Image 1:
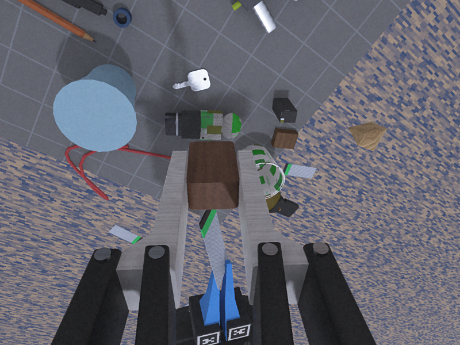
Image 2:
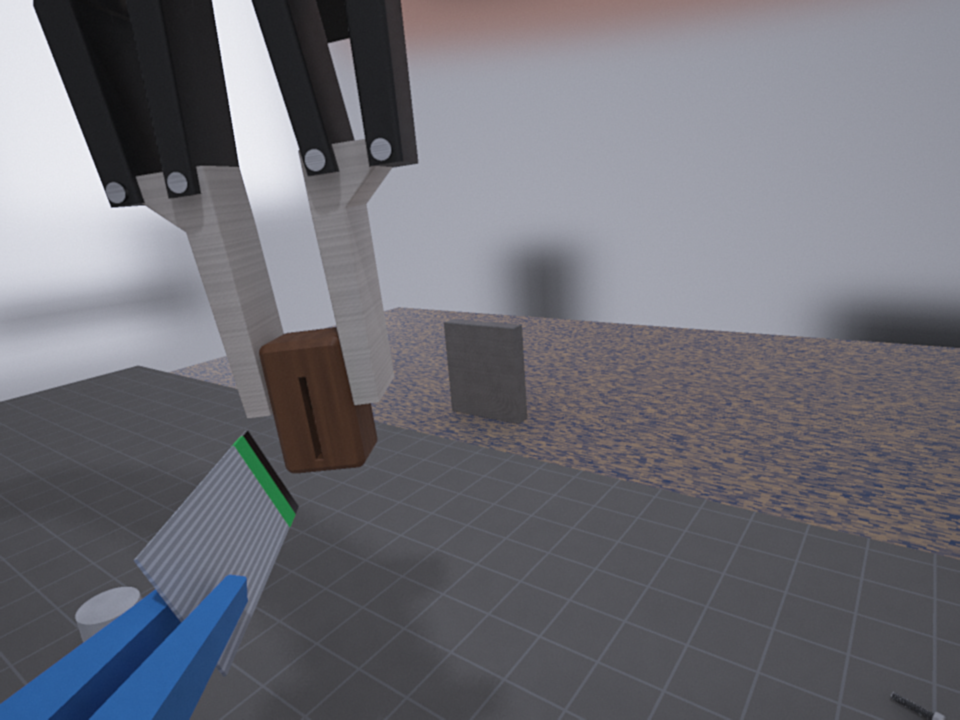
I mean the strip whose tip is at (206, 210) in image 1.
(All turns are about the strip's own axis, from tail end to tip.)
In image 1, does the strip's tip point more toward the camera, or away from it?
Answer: Toward
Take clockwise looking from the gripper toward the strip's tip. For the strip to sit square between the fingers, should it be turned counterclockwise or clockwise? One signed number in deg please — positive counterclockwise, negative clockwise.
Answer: -32
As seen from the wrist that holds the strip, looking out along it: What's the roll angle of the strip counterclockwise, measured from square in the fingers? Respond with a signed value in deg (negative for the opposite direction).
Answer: 32
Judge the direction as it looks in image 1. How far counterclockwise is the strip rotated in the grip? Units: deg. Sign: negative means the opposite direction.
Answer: -32
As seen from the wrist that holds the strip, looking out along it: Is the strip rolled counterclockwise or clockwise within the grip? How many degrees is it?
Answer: 32° counterclockwise
